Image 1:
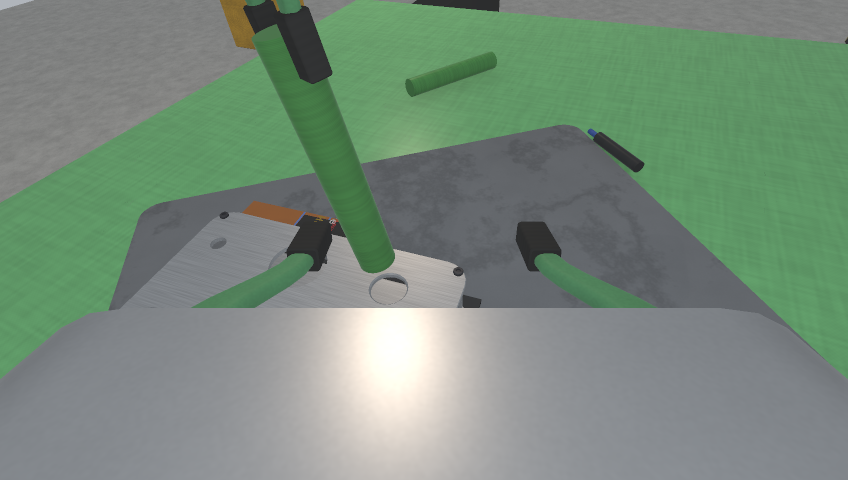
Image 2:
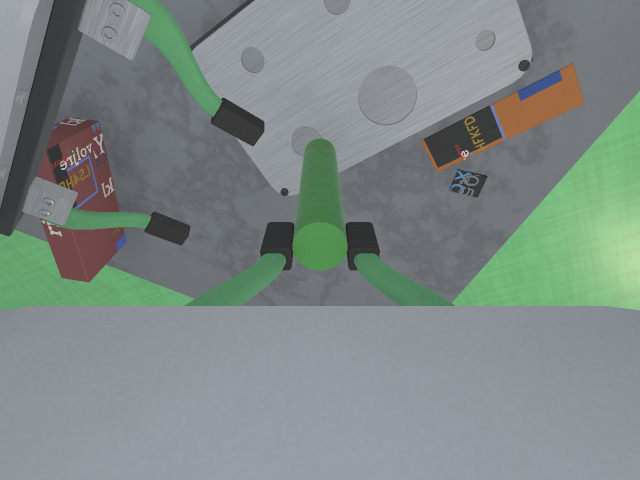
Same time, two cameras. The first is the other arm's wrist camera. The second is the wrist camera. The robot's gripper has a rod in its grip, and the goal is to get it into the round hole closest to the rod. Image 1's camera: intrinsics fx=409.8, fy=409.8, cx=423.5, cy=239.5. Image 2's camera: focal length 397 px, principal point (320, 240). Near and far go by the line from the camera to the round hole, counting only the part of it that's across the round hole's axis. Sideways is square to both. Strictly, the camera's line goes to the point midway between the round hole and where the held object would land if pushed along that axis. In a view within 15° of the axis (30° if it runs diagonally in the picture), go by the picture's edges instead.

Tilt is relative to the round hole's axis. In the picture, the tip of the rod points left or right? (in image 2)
left
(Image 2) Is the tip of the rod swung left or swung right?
It's swung left.
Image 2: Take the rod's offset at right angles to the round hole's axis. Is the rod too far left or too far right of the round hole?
right
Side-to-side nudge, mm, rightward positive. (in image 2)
-9 mm
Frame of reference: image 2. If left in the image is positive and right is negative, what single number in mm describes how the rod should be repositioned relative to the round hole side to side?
+9 mm
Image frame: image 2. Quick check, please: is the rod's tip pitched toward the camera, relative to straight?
No
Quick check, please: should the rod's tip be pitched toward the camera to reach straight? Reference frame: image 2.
Yes
